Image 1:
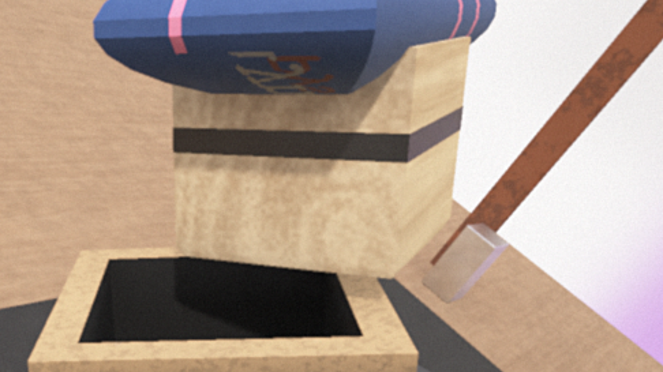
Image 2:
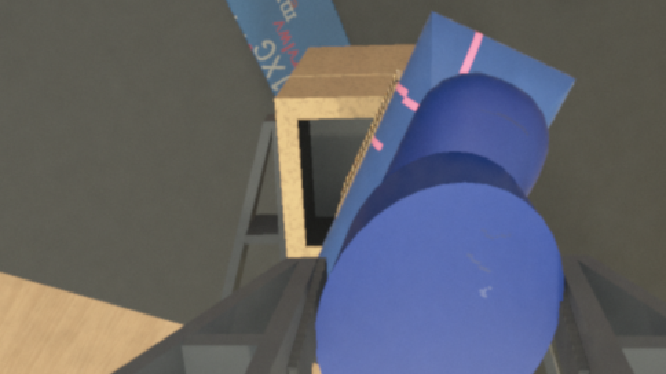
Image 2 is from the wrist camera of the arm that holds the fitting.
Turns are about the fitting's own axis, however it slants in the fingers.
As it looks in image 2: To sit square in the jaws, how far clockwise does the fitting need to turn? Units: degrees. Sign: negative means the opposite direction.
-26.4
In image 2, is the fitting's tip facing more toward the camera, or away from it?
Away
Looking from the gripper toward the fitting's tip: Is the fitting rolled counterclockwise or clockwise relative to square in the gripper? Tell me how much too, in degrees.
26.4° clockwise
